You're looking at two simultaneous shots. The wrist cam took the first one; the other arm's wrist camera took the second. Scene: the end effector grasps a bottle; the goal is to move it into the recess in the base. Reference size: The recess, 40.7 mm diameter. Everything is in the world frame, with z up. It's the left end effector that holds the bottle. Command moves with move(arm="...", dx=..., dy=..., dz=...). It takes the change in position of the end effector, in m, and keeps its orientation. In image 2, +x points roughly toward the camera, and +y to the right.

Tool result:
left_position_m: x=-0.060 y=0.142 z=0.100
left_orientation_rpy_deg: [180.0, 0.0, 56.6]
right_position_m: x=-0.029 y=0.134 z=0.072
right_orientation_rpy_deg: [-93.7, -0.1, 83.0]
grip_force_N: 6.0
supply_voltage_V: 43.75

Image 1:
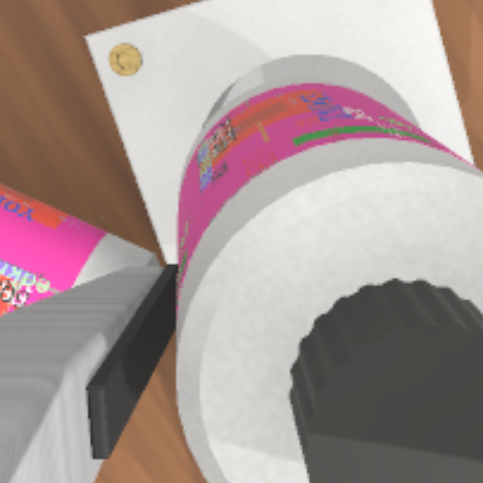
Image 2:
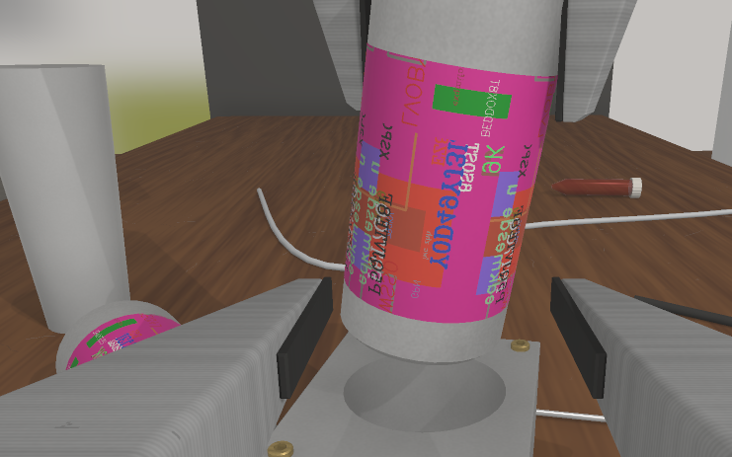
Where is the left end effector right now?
x=-0.060 y=0.142 z=0.100

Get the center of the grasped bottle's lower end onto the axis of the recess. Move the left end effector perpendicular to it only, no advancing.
move(arm="left", dx=0.000, dy=0.001, dz=0.000)
